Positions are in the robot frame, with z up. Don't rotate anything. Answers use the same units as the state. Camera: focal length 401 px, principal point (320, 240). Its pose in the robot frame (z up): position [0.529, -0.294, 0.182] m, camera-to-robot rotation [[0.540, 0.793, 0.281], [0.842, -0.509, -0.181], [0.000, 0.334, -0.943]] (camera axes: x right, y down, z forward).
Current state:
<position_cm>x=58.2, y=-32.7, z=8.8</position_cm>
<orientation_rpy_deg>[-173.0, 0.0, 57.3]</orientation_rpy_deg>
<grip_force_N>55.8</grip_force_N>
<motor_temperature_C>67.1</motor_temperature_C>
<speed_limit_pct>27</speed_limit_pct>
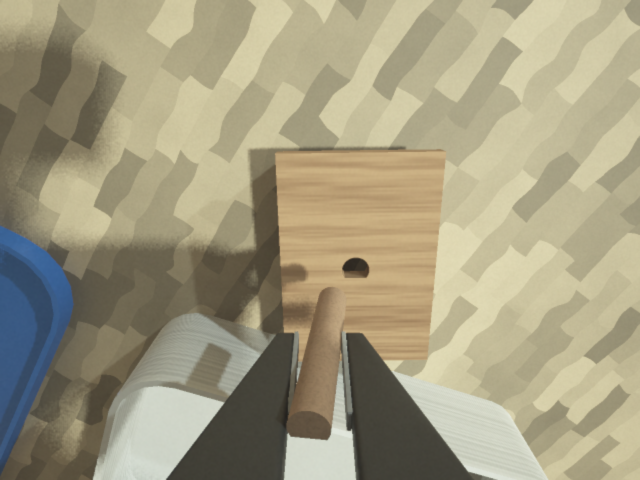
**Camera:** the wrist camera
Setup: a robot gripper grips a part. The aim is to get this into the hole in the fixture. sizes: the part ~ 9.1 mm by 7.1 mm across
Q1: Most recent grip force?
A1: 55.8 N

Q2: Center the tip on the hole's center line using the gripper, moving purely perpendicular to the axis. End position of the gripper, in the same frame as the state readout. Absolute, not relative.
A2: x=58.7, y=-31.9, z=8.8
